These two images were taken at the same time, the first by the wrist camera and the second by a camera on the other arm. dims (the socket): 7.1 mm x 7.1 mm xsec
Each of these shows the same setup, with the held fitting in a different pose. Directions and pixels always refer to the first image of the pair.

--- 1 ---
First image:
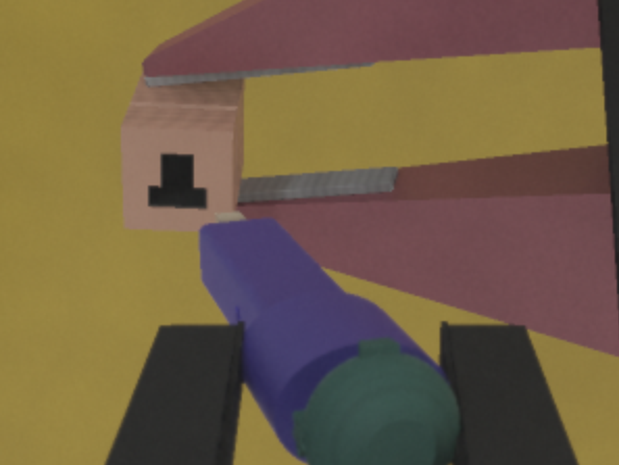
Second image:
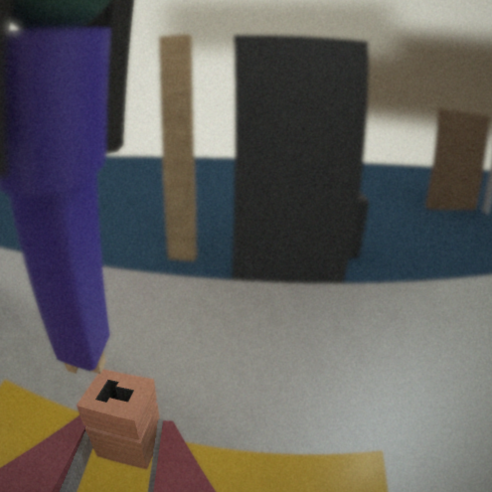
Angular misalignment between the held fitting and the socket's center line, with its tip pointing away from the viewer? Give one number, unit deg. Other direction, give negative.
14
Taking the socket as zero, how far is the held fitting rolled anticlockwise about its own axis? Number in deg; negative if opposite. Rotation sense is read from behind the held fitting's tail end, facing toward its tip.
3
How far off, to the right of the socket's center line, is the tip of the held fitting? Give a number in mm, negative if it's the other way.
8
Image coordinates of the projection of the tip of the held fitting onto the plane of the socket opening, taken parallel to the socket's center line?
(237, 184)
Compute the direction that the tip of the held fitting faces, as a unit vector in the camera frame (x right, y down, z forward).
[-0.28, -0.30, 0.91]
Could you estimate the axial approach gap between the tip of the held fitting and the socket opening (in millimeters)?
16 mm

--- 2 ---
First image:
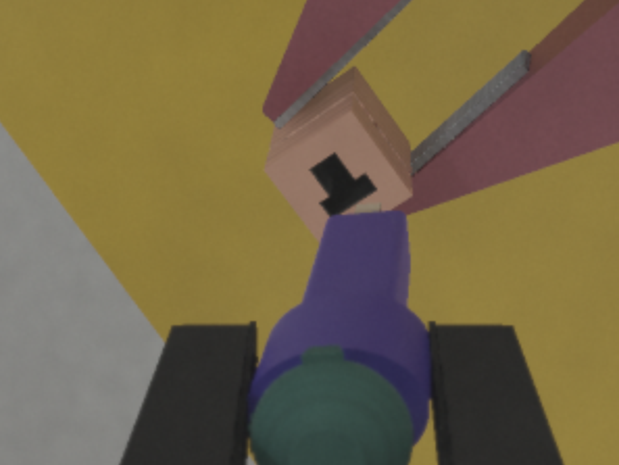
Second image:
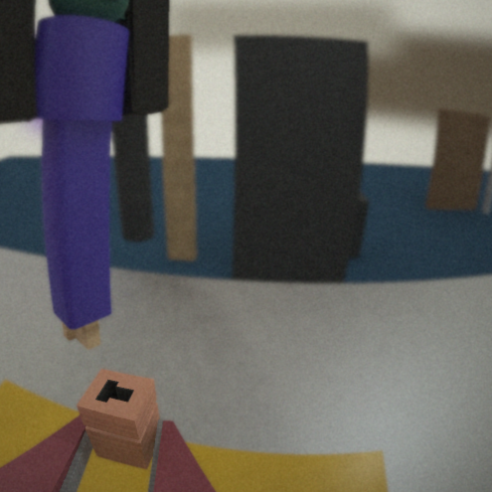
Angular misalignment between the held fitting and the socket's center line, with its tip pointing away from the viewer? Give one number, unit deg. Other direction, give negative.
6
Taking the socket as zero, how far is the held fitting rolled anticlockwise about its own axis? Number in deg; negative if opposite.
-29
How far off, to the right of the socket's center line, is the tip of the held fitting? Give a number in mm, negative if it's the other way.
4
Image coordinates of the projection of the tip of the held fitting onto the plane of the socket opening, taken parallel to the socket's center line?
(373, 174)
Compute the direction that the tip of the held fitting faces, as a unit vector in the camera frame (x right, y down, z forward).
[0.07, -0.33, 0.94]
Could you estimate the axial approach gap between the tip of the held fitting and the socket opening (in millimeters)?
19 mm

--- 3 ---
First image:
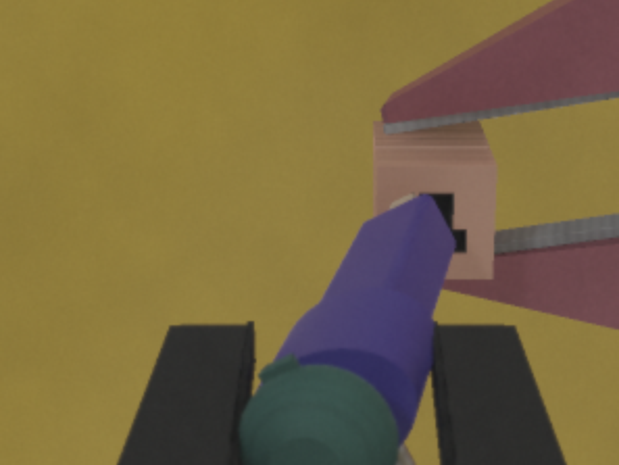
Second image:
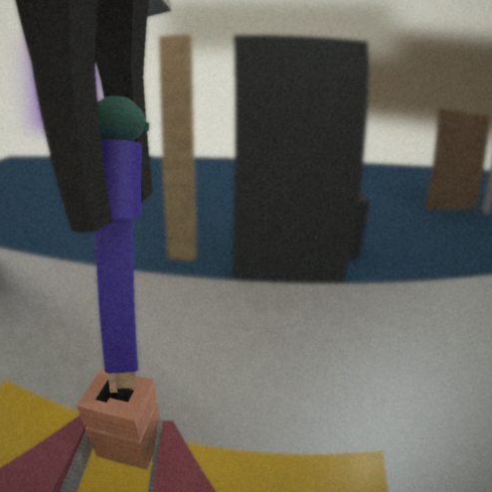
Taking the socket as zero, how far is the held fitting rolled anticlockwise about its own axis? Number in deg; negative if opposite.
29
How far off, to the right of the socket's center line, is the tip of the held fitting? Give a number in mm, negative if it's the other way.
-2
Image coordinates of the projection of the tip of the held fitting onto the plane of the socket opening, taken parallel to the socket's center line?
(415, 217)
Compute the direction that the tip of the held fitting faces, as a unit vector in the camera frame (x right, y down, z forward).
[0.17, -0.36, 0.92]
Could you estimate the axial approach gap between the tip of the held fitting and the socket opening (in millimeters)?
1 mm

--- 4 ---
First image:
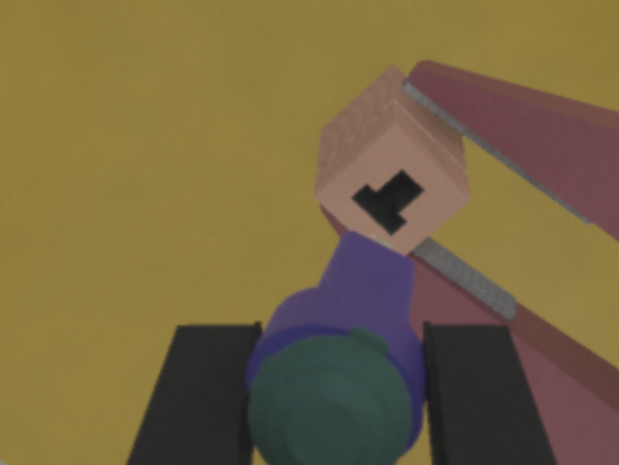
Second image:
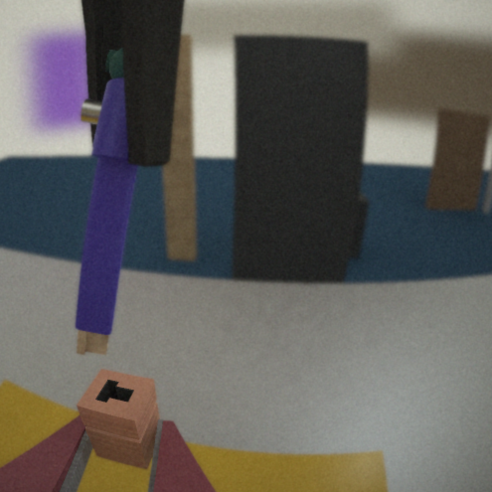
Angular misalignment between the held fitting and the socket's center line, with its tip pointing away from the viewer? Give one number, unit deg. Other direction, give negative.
16
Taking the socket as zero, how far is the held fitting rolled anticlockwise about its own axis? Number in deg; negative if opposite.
20
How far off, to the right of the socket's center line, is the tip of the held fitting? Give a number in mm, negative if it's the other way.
-3
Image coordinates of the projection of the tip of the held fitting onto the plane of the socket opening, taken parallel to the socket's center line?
(371, 215)
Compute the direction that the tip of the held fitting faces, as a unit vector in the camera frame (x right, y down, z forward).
[0.07, -0.24, 0.97]
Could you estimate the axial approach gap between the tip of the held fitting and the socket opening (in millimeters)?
13 mm

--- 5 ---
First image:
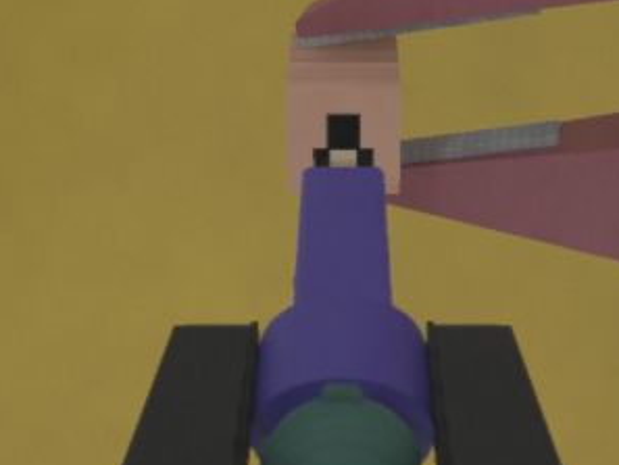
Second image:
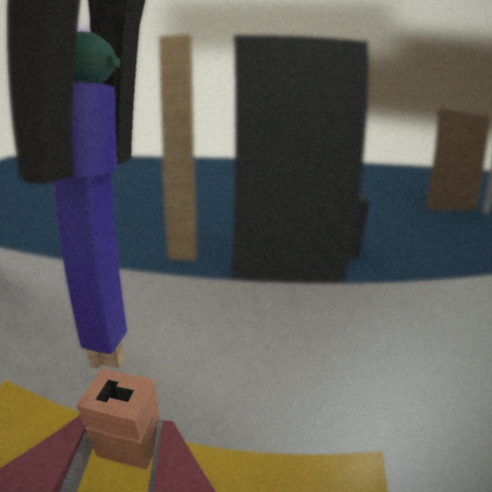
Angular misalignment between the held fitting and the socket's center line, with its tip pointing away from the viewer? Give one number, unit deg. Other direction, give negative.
0
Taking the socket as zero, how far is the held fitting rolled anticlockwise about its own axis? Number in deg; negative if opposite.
0
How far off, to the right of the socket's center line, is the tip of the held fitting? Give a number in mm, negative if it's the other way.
0
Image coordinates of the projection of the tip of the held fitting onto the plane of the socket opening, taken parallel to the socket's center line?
(343, 142)
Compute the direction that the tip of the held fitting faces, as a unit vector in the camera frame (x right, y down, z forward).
[0.00, -0.48, 0.88]
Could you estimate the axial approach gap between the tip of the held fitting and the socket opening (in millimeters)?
10 mm
